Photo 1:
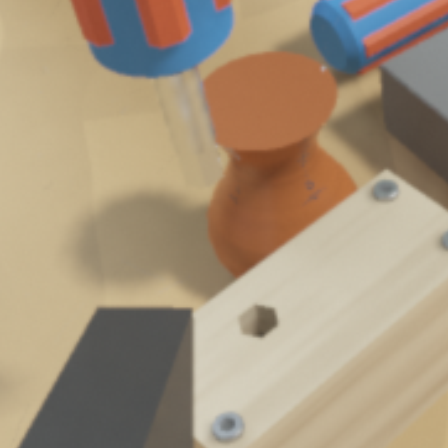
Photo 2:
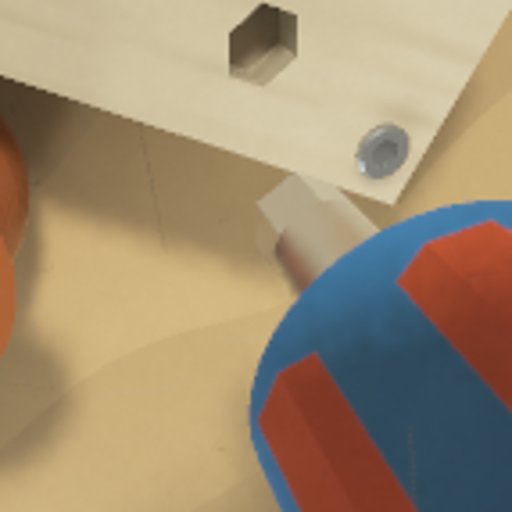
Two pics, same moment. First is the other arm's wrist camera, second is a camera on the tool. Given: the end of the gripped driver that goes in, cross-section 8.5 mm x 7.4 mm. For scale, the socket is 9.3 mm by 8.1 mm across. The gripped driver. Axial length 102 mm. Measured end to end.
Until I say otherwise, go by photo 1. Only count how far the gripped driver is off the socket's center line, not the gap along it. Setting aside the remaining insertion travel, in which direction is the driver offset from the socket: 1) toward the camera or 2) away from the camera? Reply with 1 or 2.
2
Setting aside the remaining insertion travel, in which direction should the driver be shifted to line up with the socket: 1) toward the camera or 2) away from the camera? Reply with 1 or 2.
1
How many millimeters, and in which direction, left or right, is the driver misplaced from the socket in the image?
4 mm, left
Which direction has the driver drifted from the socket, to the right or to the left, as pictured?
It has drifted to the left.
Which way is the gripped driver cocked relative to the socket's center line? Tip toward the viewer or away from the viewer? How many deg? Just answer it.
1.2° away
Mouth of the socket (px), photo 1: (258, 321)
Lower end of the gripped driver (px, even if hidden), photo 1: (203, 175)
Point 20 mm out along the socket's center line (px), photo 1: (244, 259)
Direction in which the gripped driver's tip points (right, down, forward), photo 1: [0.09, 0.74, 0.66]
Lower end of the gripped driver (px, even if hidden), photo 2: (293, 213)
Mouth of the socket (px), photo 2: (262, 46)
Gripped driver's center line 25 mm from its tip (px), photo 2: (371, 311)
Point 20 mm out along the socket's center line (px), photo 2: (299, 81)
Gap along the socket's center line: 38 mm
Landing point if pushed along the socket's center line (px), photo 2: (227, 119)
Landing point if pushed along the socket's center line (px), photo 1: (233, 298)
